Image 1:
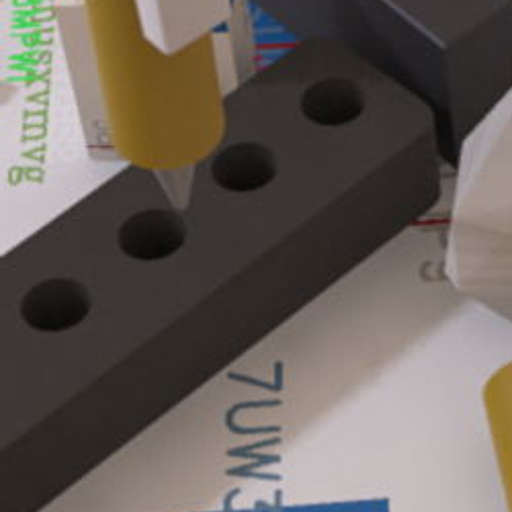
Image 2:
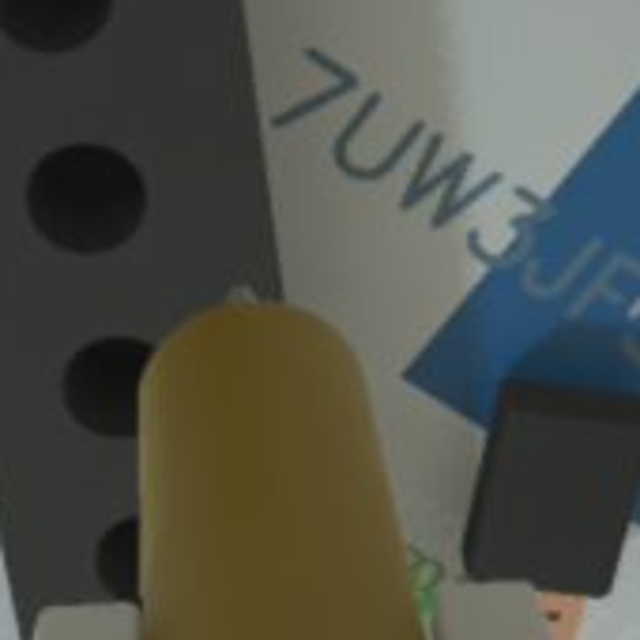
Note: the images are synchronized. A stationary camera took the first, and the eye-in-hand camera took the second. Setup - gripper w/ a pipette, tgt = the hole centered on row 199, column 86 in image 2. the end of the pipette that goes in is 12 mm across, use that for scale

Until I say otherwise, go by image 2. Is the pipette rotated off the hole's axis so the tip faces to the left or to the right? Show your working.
Tip at (240, 296)
50 mm back along its center line: (274, 571)
If it were straight, that would be at (249, 575)
The difference has a component of 24.5 px to the right
At about 12.75 px/mm, that's 24.5 / 12.75 = 1.9 mm
Its rear end leans asin(1.9 / 50) = 2° that way, so its tip points to the left
Answer: Left
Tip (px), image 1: (180, 204)
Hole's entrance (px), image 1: (152, 234)
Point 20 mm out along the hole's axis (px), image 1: (137, 166)
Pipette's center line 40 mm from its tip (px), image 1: (156, 62)
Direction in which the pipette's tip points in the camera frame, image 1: [-0.06, 0.64, 0.77]
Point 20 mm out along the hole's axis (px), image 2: (75, 276)
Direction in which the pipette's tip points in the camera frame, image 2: [-0.05, -0.40, 0.91]
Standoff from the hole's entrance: 23.9 mm
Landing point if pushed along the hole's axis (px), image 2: (236, 202)
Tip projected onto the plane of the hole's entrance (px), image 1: (197, 285)
